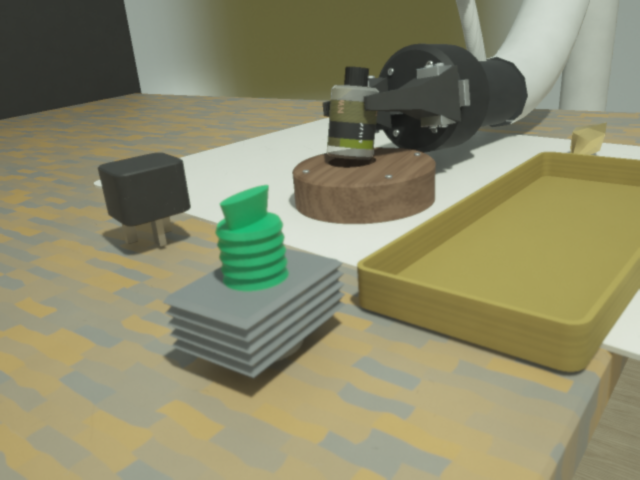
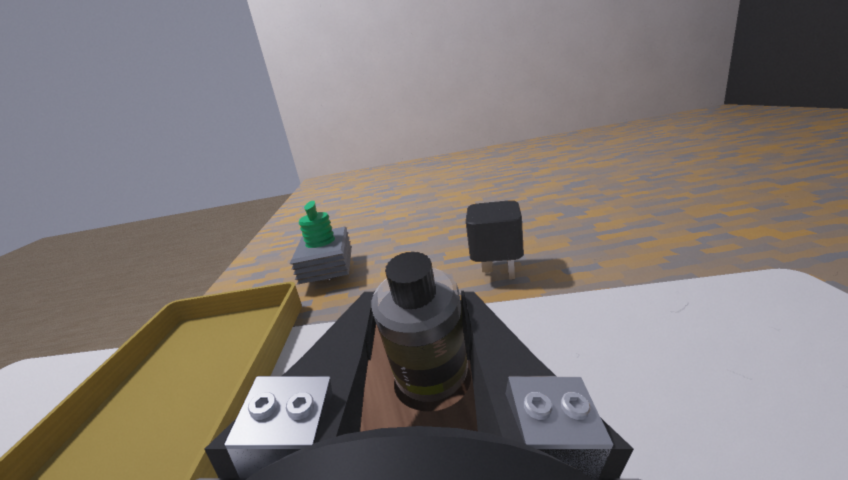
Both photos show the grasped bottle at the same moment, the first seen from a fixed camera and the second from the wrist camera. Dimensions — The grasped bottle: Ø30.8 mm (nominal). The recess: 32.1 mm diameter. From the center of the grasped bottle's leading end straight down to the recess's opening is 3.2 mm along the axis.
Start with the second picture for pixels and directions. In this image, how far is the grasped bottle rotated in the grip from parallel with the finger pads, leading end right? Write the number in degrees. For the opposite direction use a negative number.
9

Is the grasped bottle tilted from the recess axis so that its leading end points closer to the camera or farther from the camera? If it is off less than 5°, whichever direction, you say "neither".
Farther

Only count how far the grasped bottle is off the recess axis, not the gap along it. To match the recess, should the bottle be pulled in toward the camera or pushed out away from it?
Pulled in

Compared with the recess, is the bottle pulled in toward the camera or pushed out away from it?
Pushed out
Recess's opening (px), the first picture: [352, 161]
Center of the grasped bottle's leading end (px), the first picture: [349, 157]
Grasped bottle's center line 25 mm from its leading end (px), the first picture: [352, 118]
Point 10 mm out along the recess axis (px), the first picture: [351, 146]
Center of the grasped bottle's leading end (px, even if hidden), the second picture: [431, 368]
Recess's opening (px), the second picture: [432, 378]
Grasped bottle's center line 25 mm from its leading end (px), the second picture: [422, 329]
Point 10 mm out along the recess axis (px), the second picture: [428, 359]
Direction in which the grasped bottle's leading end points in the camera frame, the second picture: [0.15, 0.80, 0.58]
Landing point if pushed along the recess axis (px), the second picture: [432, 374]
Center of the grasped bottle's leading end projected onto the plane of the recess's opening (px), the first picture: [349, 162]
